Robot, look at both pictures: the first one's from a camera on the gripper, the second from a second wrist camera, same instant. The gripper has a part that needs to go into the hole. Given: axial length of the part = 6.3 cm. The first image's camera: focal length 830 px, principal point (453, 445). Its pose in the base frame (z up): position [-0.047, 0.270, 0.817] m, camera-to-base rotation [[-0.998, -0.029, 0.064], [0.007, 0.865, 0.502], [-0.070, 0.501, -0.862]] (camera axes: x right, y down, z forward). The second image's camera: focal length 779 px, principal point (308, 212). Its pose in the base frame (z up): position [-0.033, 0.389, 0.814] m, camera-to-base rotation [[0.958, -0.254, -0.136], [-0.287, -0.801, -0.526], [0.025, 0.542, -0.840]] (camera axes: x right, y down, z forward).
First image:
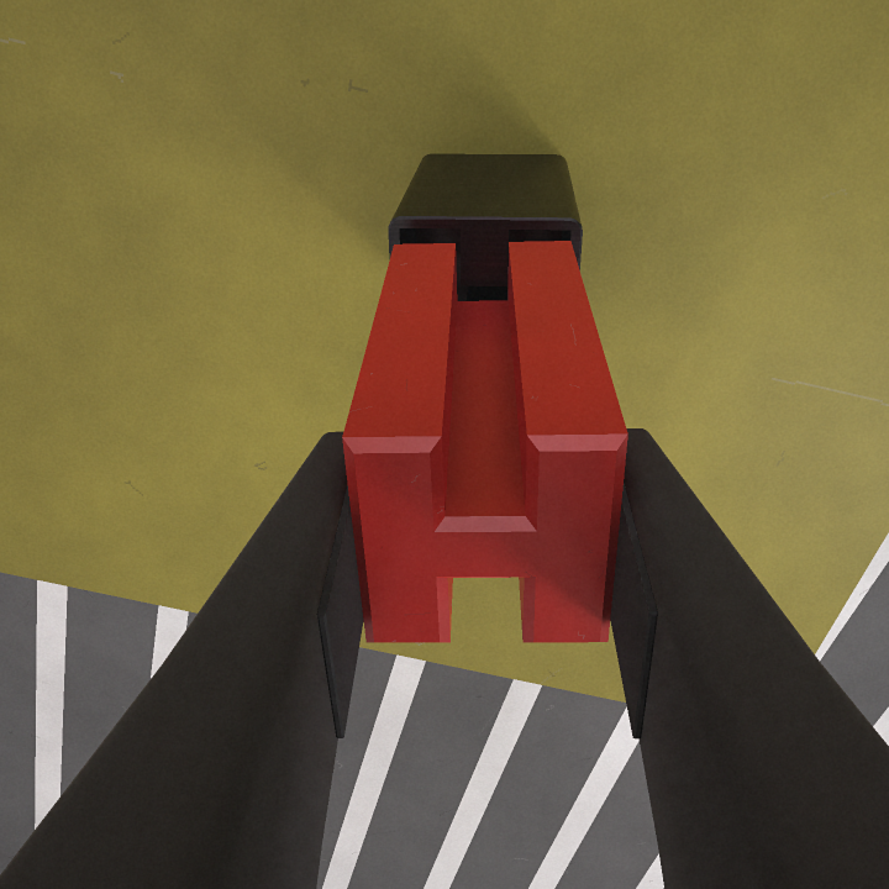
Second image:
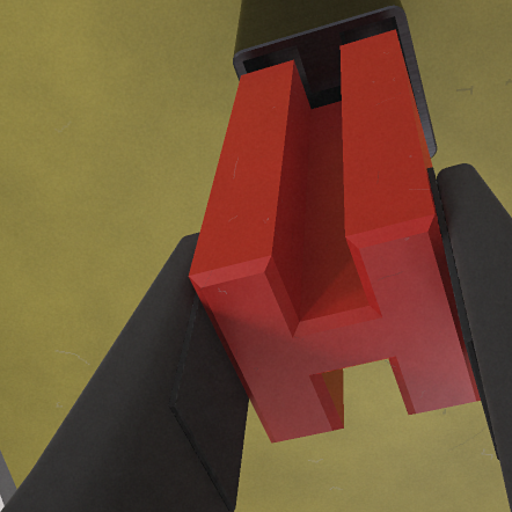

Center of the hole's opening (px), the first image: (483, 310)
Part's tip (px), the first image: (482, 321)
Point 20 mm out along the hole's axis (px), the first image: (478, 356)
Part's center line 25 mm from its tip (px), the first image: (483, 389)
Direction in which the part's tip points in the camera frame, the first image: [0.03, -0.53, 0.85]
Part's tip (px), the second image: (340, 120)
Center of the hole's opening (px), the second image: (338, 108)
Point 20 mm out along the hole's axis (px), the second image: (345, 158)
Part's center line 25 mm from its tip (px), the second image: (341, 187)
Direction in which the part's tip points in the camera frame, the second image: [0.03, -0.53, 0.85]
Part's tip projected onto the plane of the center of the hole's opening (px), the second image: (338, 108)
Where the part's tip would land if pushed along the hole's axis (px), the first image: (484, 310)
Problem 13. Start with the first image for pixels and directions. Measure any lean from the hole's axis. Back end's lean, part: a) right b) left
a
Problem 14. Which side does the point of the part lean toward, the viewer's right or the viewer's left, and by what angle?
The viewer's left, 3°
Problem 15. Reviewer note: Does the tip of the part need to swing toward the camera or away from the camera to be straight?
The tip needs to swing 2° away from the camera.
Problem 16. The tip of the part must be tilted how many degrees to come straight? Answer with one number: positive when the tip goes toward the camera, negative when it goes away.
-2°
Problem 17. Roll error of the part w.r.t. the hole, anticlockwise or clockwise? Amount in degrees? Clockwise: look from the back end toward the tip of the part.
1 degree anticlockwise
